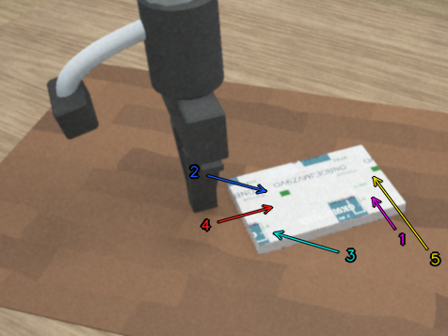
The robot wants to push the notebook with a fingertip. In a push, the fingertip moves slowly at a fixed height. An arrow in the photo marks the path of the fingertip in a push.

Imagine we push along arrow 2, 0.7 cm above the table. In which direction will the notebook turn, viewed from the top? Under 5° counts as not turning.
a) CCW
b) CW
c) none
a
